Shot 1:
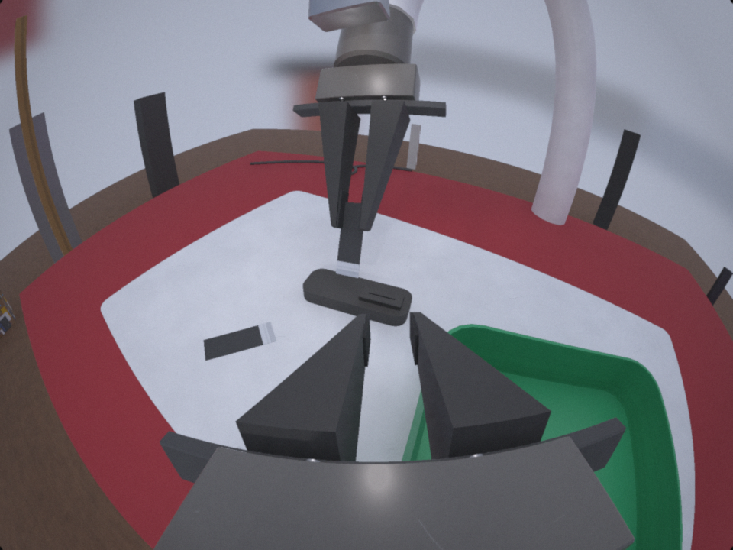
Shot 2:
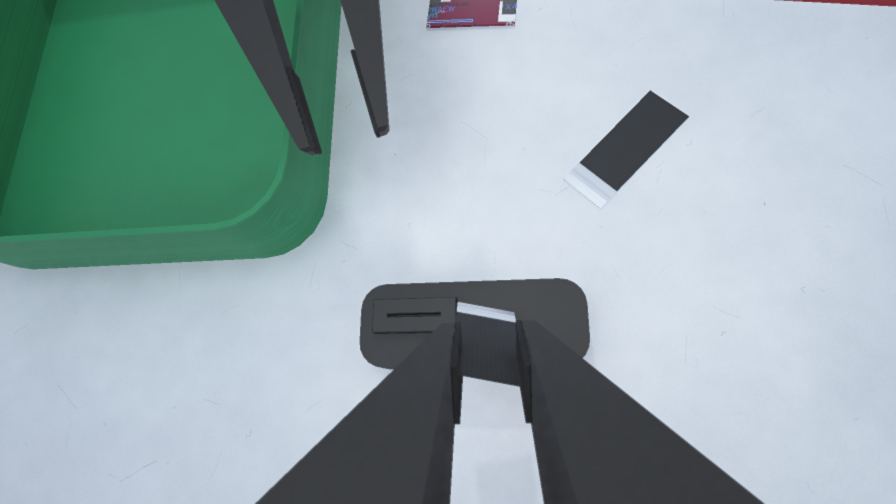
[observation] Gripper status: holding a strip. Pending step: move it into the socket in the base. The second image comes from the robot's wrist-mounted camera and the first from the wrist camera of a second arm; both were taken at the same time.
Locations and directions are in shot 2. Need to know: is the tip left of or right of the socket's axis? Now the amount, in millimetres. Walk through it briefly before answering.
Tip at (485,307), socket at (413,314)
Gap along the axis ≈ 11.2 mm
Pushed straight in, it lands at (488,312)
Its miss has a component of 75.1 px right
Scale that way ≈ 2.59 px/mm
Offset = 75.1 / 2.59 = 29.0 mm
Answer: Right, 29.0 mm
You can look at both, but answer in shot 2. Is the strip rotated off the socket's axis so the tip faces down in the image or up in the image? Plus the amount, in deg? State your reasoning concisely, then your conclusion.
Tip at (485,307)
50 mm back along its center line: (488,370)
If it were straight, that would be at (467,274)
The difference has a component of 93.0 px down in the image
At about 3.79 px/mm, that's 93.0 / 3.79 = 24.5 mm
Its back end leans asin(24.5 / 50) = 29° that way, so its tip points up in the image
Answer: Up, 29°
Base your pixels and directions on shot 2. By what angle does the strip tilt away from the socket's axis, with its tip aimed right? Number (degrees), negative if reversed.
-5
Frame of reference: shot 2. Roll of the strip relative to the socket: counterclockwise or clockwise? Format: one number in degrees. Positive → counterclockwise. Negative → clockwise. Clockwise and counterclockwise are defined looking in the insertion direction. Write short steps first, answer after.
Across its tip, its midline runs from (458,302) to (512,312)
Matched to the socket, that would run from (458,308) to (513,306)
So it's rolled about 13° clockwise
Answer: -13
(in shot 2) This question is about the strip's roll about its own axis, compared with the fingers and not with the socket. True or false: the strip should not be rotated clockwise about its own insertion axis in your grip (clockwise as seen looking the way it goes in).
True
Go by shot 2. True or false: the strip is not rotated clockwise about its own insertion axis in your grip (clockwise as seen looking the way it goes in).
False
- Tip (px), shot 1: (346,275)
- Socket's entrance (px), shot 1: (381,296)
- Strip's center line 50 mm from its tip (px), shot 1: (354,210)
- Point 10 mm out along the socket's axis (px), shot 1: (383,286)
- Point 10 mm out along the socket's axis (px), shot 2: (407,310)
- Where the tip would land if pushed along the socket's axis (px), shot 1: (346,286)
